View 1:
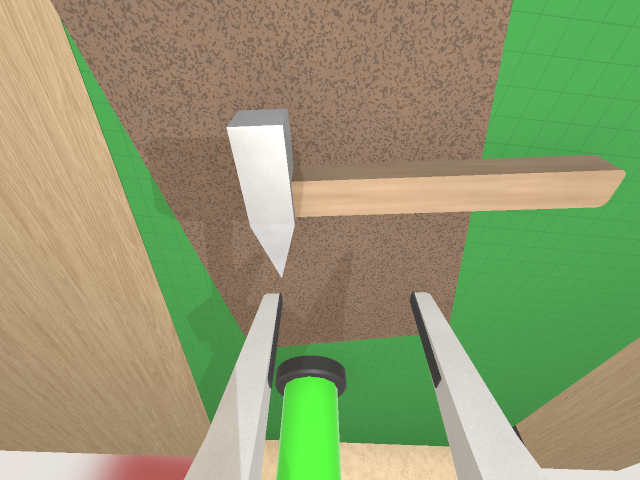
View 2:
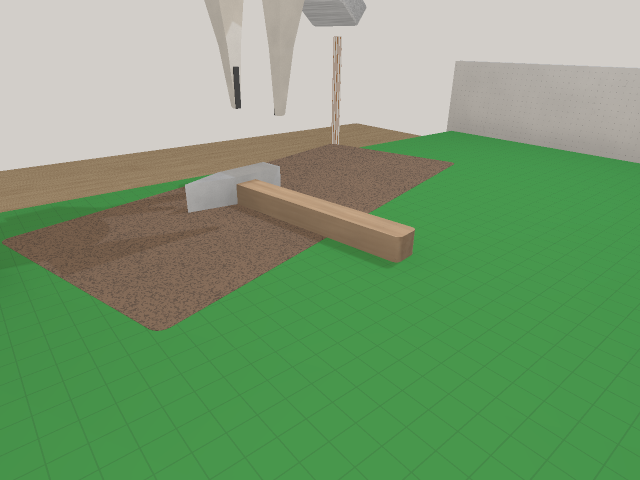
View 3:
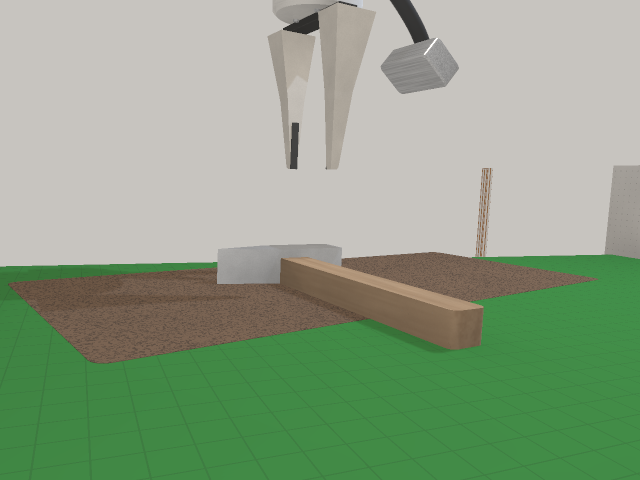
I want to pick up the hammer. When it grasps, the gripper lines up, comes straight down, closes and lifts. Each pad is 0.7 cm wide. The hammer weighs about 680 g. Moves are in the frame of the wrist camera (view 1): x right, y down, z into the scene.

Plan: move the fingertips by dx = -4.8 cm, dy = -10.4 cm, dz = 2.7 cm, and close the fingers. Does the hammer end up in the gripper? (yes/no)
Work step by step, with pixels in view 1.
Open fingertips: (200, 96) and (307, 95)
Their height above the table: 1.2 cm
Way in: clear.
Between the pads: nothing. They close 0.7 cm to the side of it.
Answer: no

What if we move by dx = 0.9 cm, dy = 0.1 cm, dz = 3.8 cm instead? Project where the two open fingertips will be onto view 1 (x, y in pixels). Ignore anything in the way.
(306, 286) and (406, 285)

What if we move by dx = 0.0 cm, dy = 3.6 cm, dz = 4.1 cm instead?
(291, 344) and (389, 343)

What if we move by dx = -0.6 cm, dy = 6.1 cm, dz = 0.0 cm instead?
(268, 431) and (396, 431)

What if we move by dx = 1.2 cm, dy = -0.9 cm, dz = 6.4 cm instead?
(312, 264) and (399, 263)

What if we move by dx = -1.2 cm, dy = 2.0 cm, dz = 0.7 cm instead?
(259, 337) and (381, 336)

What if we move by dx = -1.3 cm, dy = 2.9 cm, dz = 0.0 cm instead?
(253, 361) and (382, 360)
